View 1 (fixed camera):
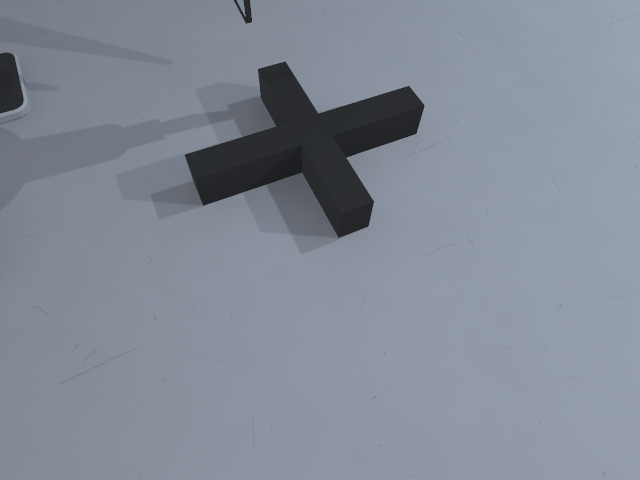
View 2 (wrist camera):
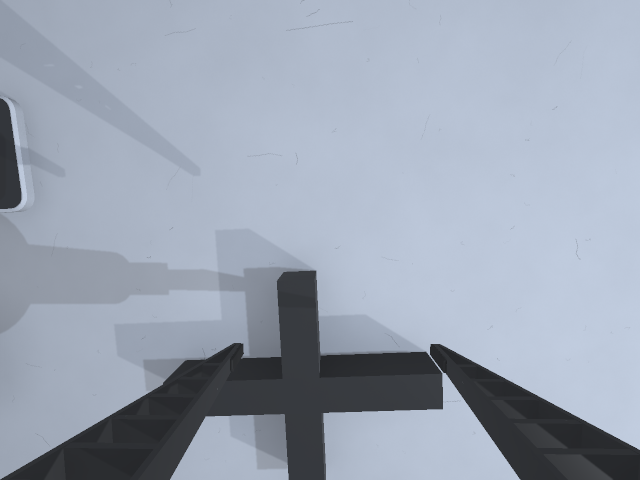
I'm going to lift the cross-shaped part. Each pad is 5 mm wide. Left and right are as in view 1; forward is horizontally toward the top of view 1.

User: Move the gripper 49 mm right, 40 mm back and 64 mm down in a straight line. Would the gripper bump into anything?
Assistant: Yes
